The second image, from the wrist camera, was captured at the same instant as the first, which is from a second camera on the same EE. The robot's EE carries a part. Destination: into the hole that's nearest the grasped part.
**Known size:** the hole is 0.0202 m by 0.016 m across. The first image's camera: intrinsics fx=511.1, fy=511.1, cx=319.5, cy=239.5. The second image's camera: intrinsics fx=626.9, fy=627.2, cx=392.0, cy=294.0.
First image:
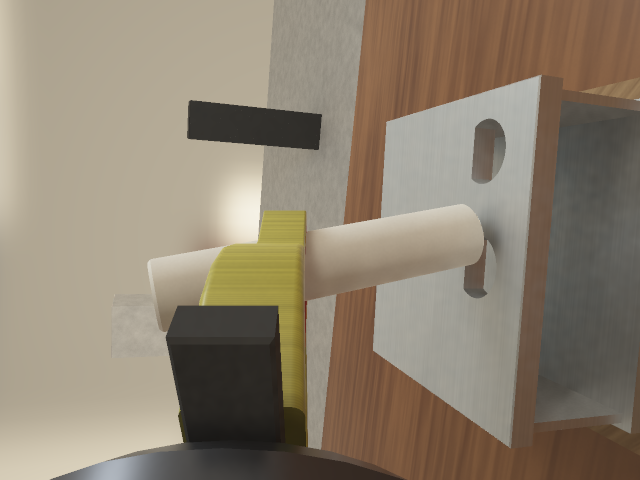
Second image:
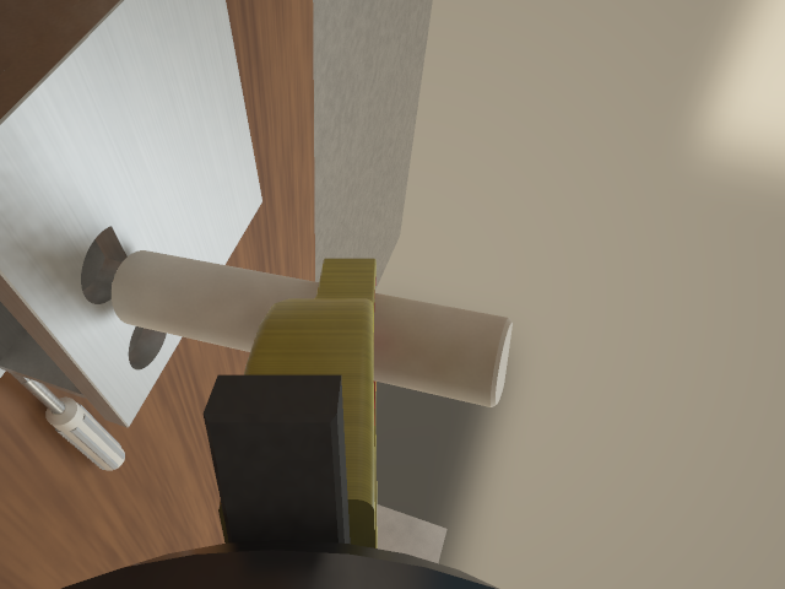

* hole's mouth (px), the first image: (475, 266)
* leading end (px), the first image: (466, 233)
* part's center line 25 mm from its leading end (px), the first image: (395, 248)
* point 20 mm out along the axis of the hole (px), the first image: (420, 265)
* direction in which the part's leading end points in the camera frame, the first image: [0.94, -0.17, 0.29]
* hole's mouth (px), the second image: (109, 264)
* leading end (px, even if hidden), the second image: (136, 287)
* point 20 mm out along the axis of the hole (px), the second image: (183, 288)
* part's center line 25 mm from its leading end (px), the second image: (219, 304)
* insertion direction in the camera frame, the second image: [-0.95, -0.29, 0.13]
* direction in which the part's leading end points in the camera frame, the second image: [-0.94, -0.17, 0.29]
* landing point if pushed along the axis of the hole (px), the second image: (124, 283)
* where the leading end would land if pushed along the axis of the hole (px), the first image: (475, 234)

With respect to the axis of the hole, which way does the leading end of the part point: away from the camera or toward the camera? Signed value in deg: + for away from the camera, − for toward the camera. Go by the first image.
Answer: -1

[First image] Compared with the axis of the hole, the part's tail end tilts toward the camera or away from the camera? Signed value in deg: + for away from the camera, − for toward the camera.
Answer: +1

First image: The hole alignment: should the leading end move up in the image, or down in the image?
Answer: down

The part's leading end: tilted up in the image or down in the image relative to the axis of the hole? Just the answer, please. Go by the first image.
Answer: up

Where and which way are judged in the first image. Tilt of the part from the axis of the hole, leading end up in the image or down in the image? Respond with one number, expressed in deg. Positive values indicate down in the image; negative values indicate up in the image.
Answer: -11

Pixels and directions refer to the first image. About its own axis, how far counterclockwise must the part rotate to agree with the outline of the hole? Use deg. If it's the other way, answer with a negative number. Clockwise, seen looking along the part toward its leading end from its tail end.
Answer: +35

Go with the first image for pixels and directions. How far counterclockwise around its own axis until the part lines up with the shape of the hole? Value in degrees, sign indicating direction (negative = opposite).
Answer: +35
